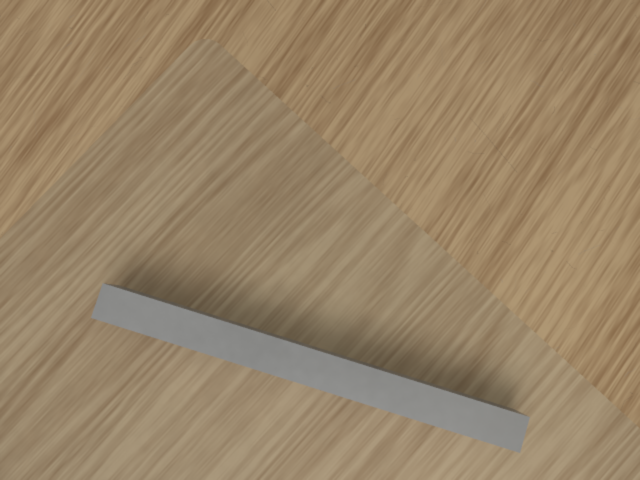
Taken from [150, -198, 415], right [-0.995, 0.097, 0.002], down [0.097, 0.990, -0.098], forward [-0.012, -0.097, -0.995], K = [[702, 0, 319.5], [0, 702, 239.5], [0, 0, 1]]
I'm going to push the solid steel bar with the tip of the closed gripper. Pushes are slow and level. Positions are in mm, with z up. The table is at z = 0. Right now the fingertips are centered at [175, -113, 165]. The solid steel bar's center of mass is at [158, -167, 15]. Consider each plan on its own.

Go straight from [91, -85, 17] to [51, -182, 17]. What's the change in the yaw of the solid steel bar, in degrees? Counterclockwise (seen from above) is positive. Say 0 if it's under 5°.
28

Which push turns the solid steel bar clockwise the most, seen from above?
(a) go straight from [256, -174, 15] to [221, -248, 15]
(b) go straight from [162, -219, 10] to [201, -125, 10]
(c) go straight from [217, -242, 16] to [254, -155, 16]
(a)
